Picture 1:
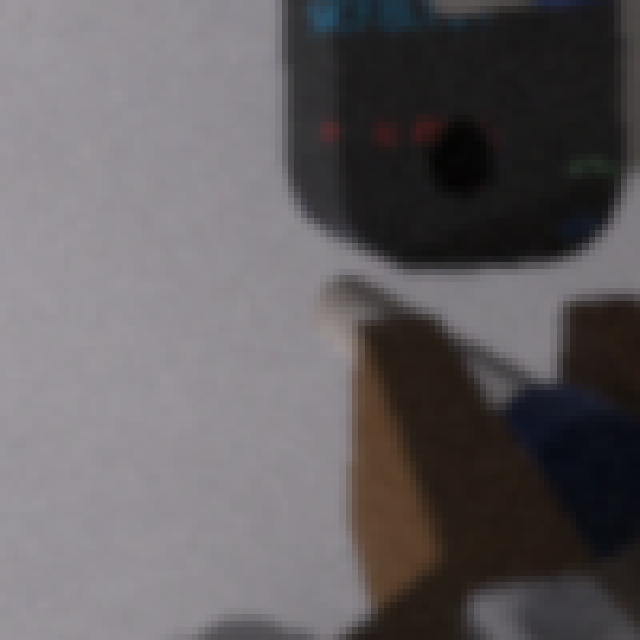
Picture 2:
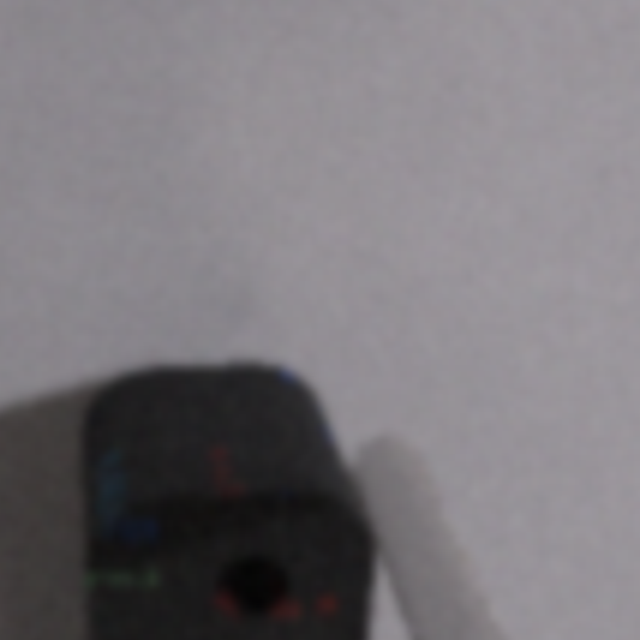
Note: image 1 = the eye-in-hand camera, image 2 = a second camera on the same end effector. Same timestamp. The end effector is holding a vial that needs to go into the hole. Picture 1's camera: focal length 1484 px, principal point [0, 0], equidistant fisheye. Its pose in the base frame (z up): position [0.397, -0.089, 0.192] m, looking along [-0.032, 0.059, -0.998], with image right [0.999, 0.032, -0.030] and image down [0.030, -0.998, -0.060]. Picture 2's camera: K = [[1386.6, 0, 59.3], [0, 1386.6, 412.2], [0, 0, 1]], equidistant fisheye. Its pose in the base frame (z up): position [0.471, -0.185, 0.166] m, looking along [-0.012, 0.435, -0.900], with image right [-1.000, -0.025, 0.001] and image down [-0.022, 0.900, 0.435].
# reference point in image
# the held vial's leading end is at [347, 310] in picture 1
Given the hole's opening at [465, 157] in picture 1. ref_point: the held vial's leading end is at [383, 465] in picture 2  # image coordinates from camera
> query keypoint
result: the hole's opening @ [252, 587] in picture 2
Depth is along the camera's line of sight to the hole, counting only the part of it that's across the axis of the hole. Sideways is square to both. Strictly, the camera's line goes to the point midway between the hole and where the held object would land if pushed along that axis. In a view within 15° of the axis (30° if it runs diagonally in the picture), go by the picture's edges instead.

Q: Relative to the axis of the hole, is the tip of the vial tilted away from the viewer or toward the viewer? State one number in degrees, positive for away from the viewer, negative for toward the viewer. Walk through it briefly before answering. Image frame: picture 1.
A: Tip at [347, 310]
50 mm back along its center line: [472, 399]
If it were straight, that would be at [472, 400]
The difference has a component of 1.3 px toward the viewer
At about 11.65 px/mm, that's 1.3 / 11.65 = 0.1 mm
Its back end leans asin(0.1 / 50) = 0° that way
Answer: 0
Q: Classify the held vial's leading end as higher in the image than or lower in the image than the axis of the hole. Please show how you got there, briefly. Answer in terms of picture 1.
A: Tip at [347, 310], hole at [465, 157]
Gap along the axis ≈ 1.1 mm
Pushed straight in, it lands at [345, 308]
Its miss has a component of 184.9 px toward the bottom of the picture
Scale that way ≈ 8.89 px/mm
Offset = 184.9 / 8.89 = 20.8 mm
Answer: Lower
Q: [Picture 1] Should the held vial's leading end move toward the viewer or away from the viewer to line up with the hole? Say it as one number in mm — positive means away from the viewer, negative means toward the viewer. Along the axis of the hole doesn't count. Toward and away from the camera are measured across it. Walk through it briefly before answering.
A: Picture 1: tip at [347, 310], hole at [465, 157]
Picture 2: tip at [383, 465], hole at [252, 587]
Let g be the gap along the axis, d the offset away from picture 1's camera, and s the offset downward in picture 1
s ≈ 20.8 mm
In picture 1 it looks -10.1 mm out along the axis: 0.28 g + 0.94 d - 0.21 s = -10.1
In picture 2 it looks -10.1 mm out along the axis: 0.56 g - 0.49 d - 0.67 s = -10.1
Solving: g = 1.2 mm, d = -6.5 mm
Answer: 6.5
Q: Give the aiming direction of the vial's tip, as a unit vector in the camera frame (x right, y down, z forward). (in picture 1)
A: [0.03, 0.06, 1.00]
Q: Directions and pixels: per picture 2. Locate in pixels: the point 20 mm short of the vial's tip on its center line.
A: [424, 558]
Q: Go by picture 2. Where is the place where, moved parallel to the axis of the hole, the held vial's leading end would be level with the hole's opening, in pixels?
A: [381, 460]
